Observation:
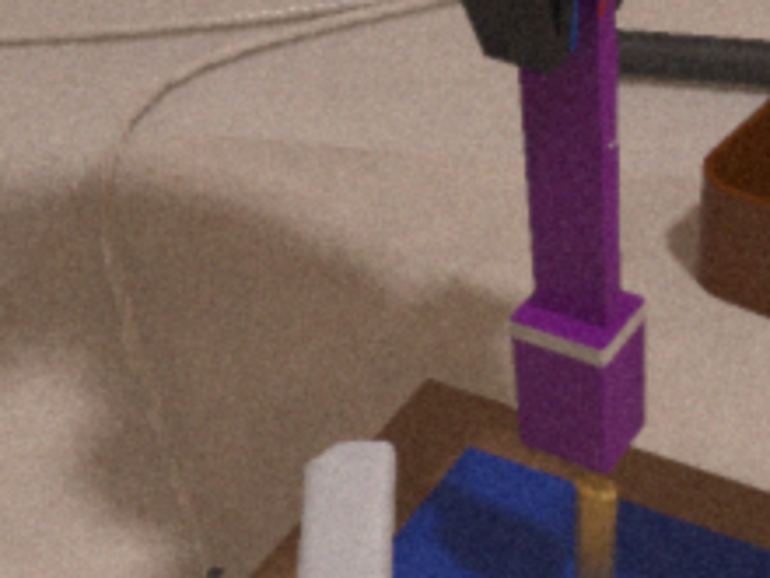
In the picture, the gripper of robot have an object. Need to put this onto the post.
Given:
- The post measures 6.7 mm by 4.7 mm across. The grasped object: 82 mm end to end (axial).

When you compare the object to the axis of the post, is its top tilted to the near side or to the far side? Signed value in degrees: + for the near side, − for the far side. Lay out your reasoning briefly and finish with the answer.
If it were straight, the object would be seen about 49° from end-on
It's seen about 47° from end-on
Its top leans 49 - 47 = 2° to the near side, so its leading end points to the far side
Final answer: 2

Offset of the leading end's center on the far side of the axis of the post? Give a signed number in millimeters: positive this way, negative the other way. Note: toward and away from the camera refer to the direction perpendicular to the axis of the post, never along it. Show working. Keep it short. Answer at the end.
Leading end at (583, 433), post at (596, 483)
Gap along the axis ≈ 10.8 mm
Pushed straight on, it lands at (582, 486)
Its miss has a component of 3.8 px to the near side
Scale that way ≈ 4.53 px/mm
Offset = 3.8 / 4.53 = 0.8 mm
Final answer: -0.8

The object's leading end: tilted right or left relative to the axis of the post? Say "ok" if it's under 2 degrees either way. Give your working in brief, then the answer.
Leading end at (583, 433)
50 mm back along its center line: (570, 132)
If it were straight, that would be at (589, 124)
The difference has a component of 18.7 px left
At about 8.23 px/mm, that's 18.7 / 8.23 = 2.3 mm
Its top leans asin(2.3 / 50) = 3° that way, so its leading end points right
Final answer: Right

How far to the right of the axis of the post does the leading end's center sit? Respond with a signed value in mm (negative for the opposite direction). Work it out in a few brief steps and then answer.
Leading end at (583, 433), post at (596, 483)
Gap along the axis ≈ 10.8 mm
Pushed straight on, it lands at (582, 486)
Its miss has a component of 14.1 px left
Scale that way ≈ 6.59 px/mm
Offset = 14.1 / 6.59 = 2.1 mm
Final answer: -2.1

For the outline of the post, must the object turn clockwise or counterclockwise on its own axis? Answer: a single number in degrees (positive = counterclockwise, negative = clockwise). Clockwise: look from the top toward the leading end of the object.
3

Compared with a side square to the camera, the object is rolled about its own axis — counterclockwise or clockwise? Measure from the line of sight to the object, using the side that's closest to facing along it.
Clockwise
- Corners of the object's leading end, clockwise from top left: (561, 392), (648, 422), (607, 477), (518, 444)
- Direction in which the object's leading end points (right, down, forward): [0.02, 0.68, 0.74]
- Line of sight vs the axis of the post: 47 degrees
